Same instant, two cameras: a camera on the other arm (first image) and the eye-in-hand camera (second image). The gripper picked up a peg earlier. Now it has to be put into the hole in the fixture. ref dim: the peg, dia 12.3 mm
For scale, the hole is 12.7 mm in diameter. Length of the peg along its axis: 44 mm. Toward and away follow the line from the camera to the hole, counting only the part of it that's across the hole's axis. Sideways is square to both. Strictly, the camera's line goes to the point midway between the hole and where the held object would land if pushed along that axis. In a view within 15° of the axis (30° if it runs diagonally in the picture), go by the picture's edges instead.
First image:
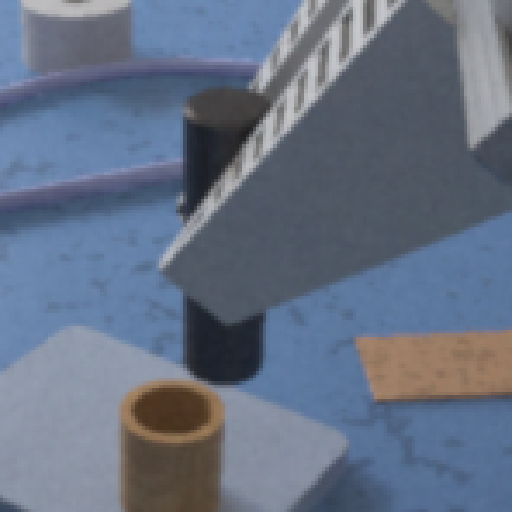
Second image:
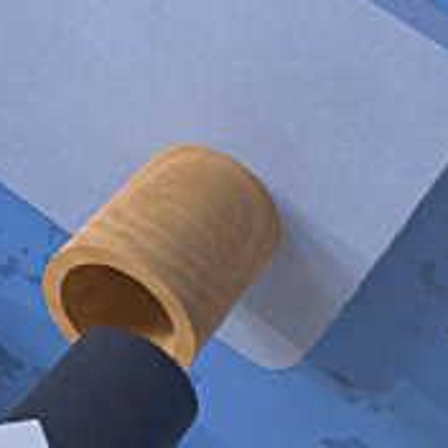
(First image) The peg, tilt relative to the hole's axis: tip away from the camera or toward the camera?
away

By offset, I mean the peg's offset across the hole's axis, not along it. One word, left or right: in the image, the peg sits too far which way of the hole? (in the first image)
right

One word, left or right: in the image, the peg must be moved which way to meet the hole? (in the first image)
left

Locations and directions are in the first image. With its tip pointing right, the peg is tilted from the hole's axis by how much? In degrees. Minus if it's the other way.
1

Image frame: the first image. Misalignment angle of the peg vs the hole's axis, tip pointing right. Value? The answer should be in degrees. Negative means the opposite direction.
1

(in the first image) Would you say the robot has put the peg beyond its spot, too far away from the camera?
Yes

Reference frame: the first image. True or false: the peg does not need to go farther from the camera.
True
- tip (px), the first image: (223, 364)
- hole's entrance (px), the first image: (172, 410)
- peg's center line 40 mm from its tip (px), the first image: (227, 132)
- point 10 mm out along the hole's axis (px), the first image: (173, 357)
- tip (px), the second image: (139, 376)
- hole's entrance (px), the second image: (116, 317)
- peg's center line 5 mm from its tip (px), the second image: (107, 414)
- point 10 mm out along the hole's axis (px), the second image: (57, 382)
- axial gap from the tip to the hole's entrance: 8.0 mm
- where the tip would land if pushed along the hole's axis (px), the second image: (184, 321)
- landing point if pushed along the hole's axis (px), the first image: (221, 405)
